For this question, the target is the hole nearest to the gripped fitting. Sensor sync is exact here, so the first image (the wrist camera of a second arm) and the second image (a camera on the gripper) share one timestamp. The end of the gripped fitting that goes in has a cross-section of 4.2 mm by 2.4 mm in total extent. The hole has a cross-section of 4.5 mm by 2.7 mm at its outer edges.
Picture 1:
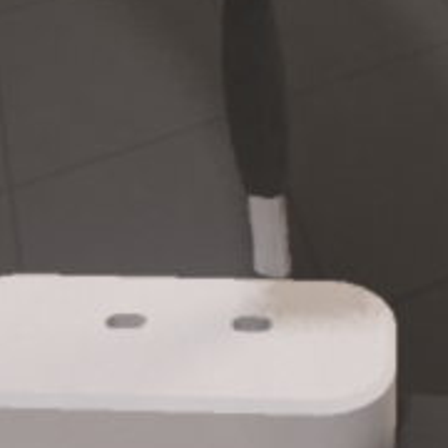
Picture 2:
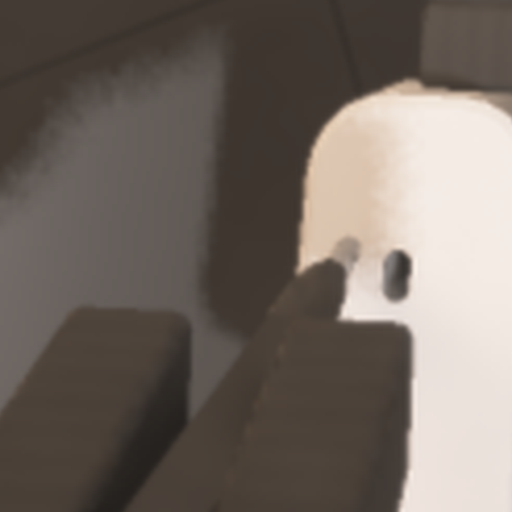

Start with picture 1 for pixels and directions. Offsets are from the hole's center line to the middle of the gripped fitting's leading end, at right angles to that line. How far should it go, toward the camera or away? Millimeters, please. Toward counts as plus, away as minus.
+4.1 mm

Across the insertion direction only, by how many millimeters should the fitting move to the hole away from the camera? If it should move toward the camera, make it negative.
-4.1 mm

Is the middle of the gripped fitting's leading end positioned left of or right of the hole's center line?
Right

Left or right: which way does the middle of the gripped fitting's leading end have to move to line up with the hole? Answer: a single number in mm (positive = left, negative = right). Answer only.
2.3

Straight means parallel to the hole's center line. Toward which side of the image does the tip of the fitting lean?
Right

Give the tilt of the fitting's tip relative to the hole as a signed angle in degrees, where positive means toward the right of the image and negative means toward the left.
+4.6°

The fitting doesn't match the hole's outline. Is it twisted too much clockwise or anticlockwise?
clockwise

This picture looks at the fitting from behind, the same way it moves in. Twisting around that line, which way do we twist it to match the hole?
Counterclockwise.

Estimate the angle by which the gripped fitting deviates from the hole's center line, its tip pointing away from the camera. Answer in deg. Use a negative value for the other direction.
1.4

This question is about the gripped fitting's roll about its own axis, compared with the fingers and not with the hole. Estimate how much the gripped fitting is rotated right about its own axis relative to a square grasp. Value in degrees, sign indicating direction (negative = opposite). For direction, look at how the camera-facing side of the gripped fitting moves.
-25.4

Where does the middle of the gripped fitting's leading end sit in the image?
(273, 270)

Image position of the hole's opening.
(252, 324)

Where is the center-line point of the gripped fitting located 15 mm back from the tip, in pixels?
(261, 145)

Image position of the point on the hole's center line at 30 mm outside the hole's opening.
(249, 57)

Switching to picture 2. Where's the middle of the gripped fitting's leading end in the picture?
(343, 259)

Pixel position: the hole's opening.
(396, 275)

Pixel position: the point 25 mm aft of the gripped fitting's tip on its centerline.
(287, 344)

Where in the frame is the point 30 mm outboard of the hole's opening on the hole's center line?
(330, 350)

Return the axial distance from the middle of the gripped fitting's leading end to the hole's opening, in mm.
3.7

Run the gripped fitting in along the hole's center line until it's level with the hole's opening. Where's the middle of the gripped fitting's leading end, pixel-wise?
(351, 252)

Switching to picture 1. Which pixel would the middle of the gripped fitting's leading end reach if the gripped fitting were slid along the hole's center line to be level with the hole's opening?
(273, 300)
